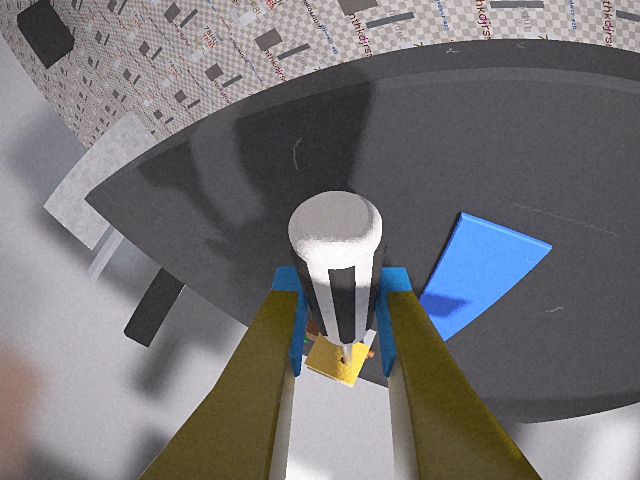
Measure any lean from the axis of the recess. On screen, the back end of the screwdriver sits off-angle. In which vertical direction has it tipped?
Up
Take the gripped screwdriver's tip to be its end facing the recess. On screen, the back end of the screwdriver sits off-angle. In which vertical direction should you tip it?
Down
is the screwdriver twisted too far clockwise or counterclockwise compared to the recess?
counterclockwise
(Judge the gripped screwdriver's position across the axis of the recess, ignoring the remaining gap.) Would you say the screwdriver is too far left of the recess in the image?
No
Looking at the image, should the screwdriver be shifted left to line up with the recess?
Yes
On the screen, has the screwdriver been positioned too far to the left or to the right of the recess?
It has been positioned too far to the right.
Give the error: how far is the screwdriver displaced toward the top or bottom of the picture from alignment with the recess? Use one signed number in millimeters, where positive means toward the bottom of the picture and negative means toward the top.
+3.1 mm
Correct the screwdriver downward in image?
No
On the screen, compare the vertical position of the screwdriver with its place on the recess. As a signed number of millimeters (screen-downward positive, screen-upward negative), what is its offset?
+3.1 mm
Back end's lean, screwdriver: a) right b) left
b
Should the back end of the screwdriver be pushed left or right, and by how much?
Right, 2.6°
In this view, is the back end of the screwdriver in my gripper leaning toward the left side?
Yes
